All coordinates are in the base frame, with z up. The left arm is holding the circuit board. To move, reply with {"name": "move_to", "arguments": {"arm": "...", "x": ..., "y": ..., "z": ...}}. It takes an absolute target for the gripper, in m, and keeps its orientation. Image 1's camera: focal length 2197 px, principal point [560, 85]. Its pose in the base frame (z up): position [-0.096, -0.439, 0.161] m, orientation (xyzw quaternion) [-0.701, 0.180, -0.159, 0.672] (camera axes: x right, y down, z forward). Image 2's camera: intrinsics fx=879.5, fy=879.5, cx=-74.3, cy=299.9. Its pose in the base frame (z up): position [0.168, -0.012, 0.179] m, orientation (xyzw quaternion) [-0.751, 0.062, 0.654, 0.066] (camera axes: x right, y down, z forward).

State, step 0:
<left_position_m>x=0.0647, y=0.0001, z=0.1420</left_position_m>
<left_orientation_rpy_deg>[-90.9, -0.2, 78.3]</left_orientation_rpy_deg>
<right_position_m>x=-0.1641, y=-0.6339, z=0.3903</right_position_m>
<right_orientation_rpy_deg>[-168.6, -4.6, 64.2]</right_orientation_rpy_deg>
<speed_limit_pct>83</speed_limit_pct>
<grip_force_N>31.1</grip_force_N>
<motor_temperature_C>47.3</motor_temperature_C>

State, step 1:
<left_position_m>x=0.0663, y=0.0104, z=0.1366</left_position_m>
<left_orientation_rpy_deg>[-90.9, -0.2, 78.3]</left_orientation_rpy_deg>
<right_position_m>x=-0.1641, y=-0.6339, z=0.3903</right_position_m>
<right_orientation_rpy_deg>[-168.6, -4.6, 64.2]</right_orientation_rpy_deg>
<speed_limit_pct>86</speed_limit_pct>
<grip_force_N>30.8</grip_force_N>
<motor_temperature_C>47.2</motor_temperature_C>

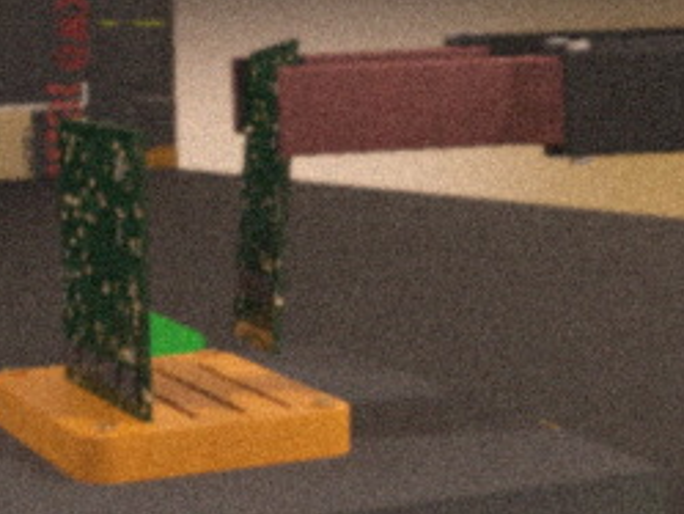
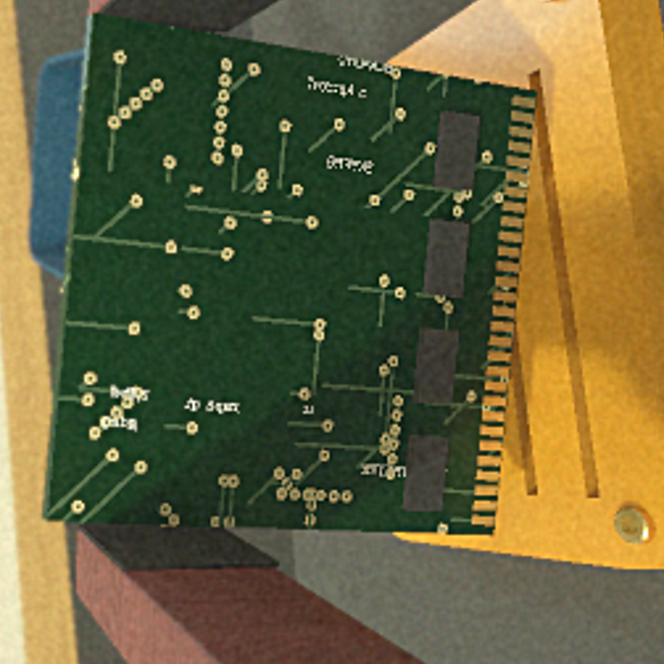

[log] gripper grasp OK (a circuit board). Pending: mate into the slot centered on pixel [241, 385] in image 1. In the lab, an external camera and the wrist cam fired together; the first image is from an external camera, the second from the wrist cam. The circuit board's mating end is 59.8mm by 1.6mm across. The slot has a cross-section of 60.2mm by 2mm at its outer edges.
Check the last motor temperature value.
47.2 C
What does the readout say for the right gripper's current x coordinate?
-0.1641
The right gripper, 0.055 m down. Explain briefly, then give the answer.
Now at x=-0.1641, y=-0.6339, z=0.3903
Move by x=0.0000, y=0.0000, z=-0.0550
x: -0.1641 + 0.0000 = -0.1641
y: -0.6339 + 0.0000 = -0.6339
z: 0.3903 - 0.0550 = 0.3353
=> {"name": "move_to", "arguments": {"arm": "right", "x": -0.1641, "y": -0.6339, "z": 0.3353}}
